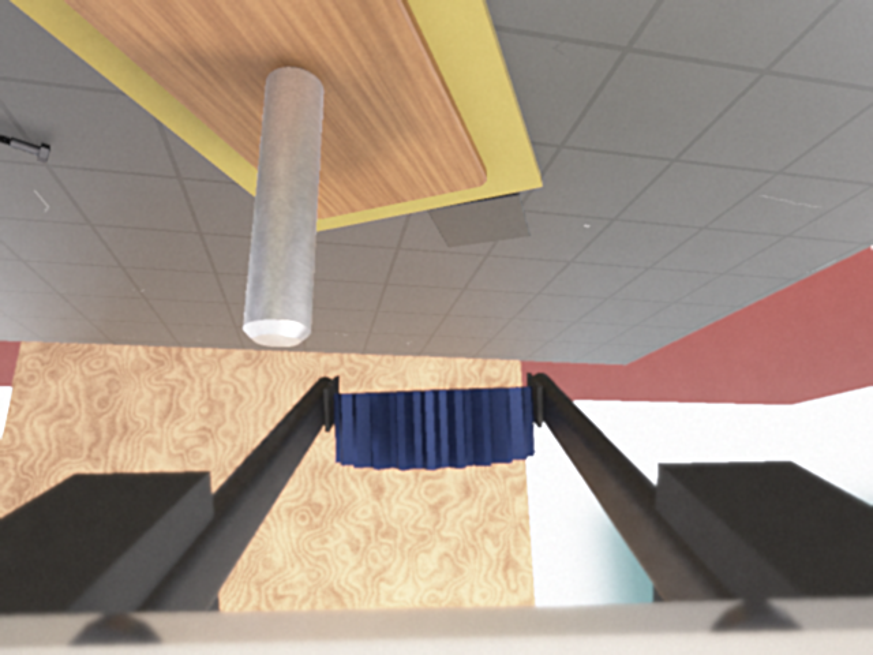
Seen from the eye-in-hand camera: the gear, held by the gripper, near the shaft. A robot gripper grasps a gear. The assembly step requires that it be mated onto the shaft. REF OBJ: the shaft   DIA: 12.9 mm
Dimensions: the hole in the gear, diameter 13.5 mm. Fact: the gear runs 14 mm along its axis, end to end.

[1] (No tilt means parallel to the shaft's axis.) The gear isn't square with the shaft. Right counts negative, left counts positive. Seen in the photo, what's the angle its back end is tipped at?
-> -3°
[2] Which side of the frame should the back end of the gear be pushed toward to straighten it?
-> Left
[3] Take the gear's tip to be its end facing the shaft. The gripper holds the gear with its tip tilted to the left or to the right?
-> The tip is tilted to the left.
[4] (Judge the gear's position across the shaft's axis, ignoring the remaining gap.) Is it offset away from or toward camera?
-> Away
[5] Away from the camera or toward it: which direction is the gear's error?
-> Away from the camera.
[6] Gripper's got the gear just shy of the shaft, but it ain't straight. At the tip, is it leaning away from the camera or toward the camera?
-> Toward
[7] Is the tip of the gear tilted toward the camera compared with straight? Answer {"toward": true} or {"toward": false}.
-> {"toward": true}
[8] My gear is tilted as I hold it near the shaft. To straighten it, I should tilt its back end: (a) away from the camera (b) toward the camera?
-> b
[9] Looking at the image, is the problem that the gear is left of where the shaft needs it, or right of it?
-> It's right of it.
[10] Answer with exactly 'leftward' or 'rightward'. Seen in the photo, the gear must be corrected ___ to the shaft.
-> leftward
